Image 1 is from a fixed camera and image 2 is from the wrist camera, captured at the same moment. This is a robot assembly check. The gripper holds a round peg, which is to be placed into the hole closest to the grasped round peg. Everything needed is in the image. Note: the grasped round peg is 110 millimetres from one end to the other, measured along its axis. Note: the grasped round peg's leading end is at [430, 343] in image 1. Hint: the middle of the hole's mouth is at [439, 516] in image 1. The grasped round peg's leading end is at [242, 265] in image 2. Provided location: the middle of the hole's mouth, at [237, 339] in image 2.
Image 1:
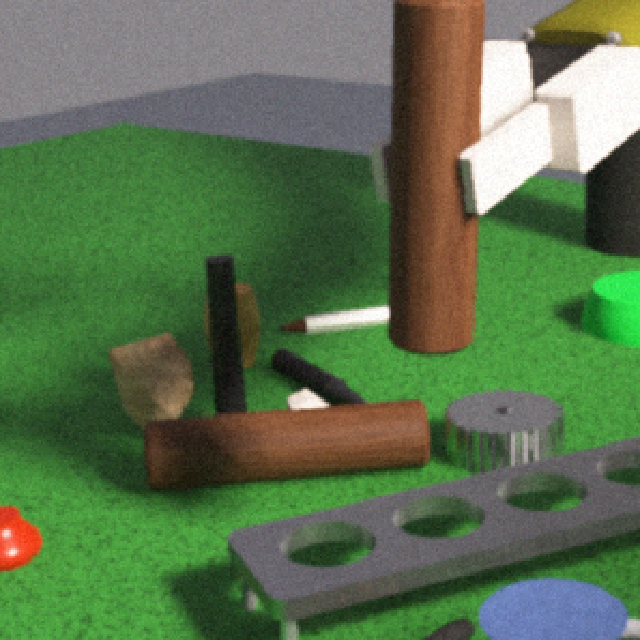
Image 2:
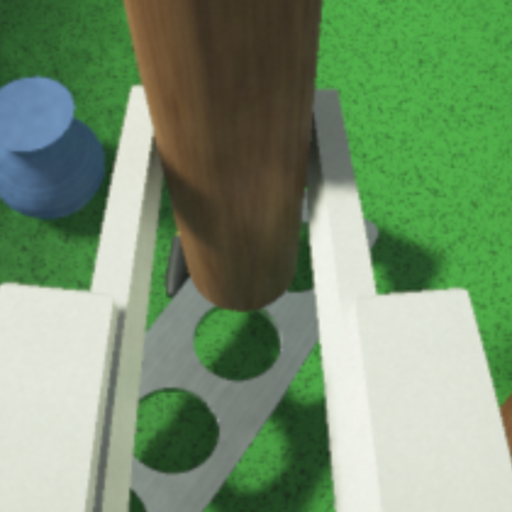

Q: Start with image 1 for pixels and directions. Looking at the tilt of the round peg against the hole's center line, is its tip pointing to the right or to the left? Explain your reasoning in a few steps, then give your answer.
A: Tip at [430, 343]
50 mm back along its center line: [434, 190]
If it were straight, that would be at [425, 190]
The difference has a component of 8.8 px to the right
At about 3.23 px/mm, that's 8.8 / 3.23 = 2.7 mm
Its top leans asin(2.7 / 50) = 3° that way, so its tip points to the left
=> left
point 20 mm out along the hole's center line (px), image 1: [437, 460]
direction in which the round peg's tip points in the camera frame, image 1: [-0.03, 0.96, 0.26]
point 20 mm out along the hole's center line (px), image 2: [238, 321]
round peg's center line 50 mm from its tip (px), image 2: [235, 164]
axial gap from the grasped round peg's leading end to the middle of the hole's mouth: 61.3 mm
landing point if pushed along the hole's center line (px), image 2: [238, 335]
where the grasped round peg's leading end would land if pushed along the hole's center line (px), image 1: [435, 518]

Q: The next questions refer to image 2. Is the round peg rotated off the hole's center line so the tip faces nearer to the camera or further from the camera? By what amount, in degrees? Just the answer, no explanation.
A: further, 2°

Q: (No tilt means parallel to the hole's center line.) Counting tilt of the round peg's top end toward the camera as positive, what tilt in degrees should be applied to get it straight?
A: -2°

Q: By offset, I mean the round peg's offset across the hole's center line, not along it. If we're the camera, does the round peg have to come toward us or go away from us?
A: toward us

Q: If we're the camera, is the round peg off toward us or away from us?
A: away from us
